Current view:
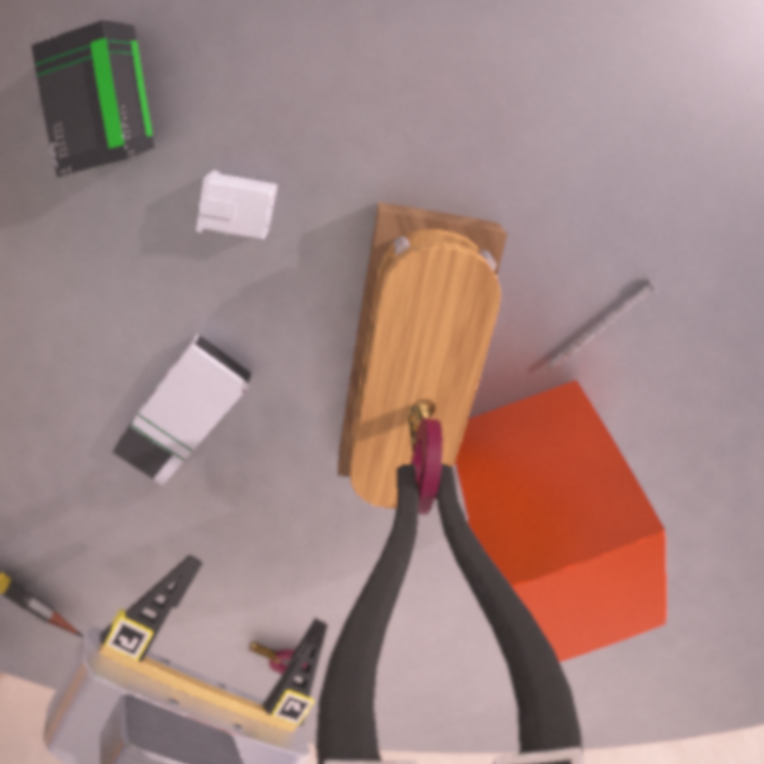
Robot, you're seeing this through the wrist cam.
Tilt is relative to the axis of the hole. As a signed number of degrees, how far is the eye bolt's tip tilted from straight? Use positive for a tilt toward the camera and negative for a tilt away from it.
-3°
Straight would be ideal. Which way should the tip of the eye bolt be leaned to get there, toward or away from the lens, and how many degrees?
Toward the lens, 3°
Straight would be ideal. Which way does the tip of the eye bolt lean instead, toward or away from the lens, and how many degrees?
Away from the lens, 3°
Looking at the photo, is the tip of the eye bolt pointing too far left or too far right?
It's pointing too far right.
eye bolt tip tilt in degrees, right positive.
2
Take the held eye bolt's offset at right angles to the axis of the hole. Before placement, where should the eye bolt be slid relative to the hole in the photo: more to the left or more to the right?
It should be slid more to the right.
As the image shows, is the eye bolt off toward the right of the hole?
No
